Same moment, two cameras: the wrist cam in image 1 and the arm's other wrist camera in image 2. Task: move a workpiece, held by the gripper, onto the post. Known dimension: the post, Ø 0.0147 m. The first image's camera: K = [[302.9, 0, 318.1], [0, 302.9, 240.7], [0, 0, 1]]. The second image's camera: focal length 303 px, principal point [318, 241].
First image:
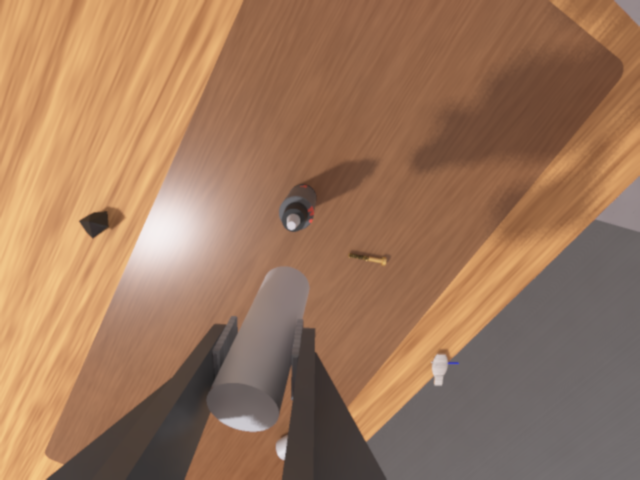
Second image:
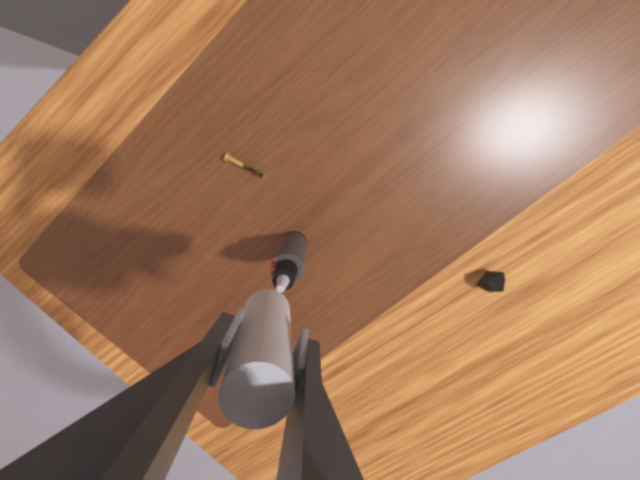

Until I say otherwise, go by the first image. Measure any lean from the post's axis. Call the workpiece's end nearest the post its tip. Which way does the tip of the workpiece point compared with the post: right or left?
Right

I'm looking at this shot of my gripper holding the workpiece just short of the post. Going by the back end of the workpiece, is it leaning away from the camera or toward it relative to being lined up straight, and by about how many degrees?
Away from the camera, 10°

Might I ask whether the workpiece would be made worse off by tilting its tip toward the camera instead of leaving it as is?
Yes

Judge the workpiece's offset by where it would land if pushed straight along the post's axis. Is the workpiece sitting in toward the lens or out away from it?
out

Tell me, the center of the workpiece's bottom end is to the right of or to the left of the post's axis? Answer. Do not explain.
Right

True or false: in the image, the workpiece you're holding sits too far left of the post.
False
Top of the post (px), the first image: [291, 225]
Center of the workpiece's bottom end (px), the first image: [286, 285]
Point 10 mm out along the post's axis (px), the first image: [289, 231]
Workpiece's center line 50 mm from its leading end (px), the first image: [244, 403]
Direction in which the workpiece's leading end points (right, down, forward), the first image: [0.12, -0.45, 0.89]
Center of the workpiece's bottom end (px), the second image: [267, 310]
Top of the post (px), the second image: [280, 288]
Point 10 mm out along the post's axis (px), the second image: [277, 297]
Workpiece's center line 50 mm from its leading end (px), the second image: [257, 392]
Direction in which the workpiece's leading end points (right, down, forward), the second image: [-0.12, -0.18, 0.98]
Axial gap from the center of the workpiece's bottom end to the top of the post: 44.4 mm
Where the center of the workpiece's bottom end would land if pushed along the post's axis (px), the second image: [281, 268]
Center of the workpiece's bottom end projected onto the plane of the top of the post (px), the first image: [296, 248]

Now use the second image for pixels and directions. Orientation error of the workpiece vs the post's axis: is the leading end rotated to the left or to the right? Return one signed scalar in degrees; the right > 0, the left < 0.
-5
